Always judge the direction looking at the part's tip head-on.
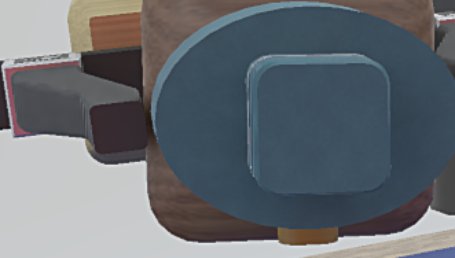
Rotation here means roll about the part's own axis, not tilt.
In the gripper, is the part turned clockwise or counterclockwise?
clockwise
